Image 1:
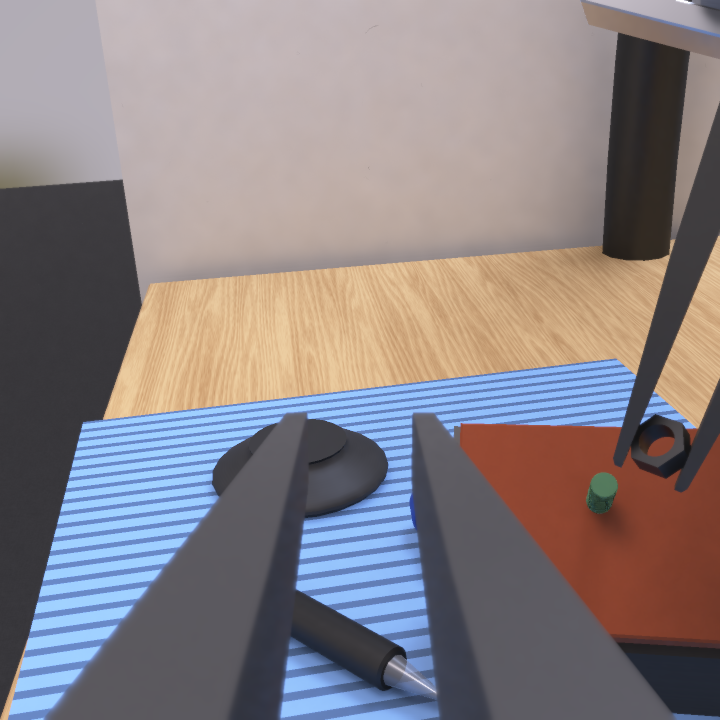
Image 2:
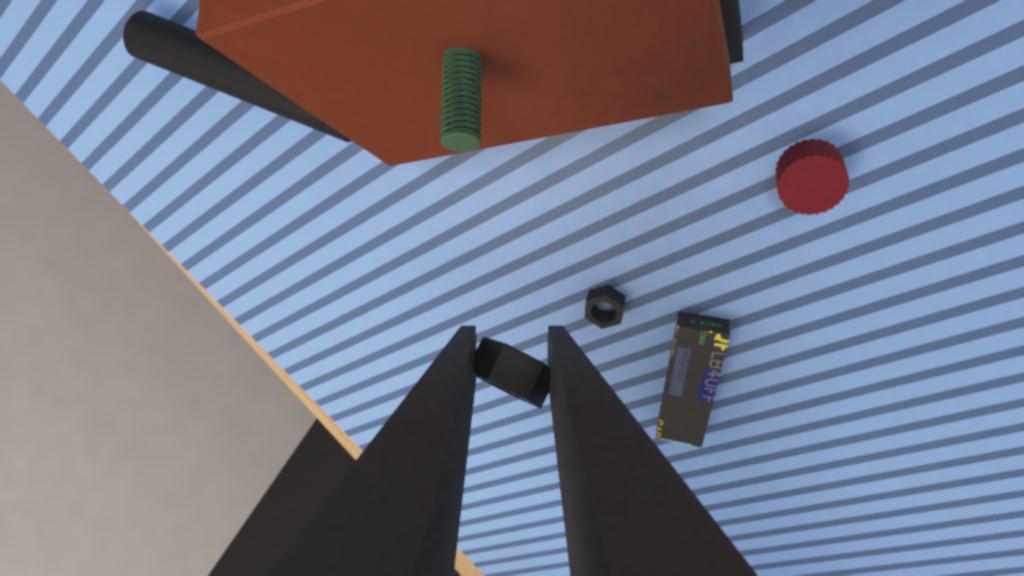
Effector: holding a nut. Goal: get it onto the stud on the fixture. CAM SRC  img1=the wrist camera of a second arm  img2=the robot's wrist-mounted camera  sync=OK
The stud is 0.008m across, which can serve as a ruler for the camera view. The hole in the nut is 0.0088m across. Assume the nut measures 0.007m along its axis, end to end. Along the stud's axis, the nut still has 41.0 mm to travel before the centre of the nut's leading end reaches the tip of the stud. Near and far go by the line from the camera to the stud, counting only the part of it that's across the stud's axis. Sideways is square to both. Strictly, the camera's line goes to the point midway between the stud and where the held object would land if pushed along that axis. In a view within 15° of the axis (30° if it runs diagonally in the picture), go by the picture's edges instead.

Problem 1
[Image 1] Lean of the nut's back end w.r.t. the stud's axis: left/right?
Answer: left
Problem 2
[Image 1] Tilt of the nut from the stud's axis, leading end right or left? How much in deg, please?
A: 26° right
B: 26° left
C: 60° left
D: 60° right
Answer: A
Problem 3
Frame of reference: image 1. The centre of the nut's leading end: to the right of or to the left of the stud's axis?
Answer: right
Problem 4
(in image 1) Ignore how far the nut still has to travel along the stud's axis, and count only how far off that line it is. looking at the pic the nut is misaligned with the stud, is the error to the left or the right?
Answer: to the right
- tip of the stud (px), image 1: (604, 484)
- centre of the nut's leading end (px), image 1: (665, 452)
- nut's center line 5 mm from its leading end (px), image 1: (658, 443)
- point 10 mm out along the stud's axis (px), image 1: (607, 474)
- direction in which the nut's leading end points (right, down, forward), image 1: [0.53, 0.51, 0.67]
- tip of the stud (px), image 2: (460, 143)
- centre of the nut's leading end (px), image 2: (520, 354)
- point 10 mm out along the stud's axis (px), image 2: (459, 192)
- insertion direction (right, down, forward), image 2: [0.00, -0.97, 0.23]
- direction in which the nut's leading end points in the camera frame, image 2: [0.45, -0.88, 0.19]
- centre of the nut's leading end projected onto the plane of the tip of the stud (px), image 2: (519, 141)
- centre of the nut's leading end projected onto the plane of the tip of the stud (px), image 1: (643, 497)
